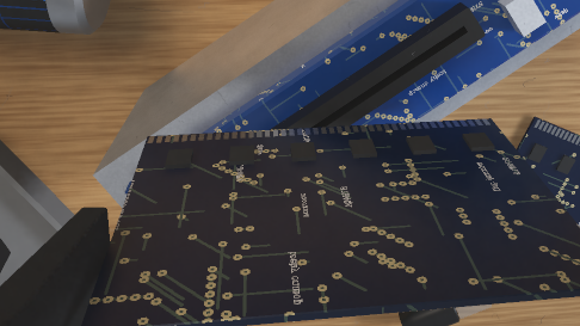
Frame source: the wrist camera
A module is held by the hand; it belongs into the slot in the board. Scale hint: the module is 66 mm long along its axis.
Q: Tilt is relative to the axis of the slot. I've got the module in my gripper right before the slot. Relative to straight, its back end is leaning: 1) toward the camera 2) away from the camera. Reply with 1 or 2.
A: 2
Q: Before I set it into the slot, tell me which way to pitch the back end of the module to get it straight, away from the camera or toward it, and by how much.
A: Toward the camera by 3°
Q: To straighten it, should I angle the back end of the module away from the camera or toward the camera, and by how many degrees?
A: Toward the camera, 3 degrees
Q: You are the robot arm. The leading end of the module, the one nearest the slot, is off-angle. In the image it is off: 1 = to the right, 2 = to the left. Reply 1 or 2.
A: 2
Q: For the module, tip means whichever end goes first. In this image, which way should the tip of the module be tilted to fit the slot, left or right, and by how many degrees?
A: Right, 2 degrees
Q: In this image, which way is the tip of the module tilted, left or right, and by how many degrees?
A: Left, 2 degrees
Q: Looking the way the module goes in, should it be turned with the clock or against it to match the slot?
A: Against it
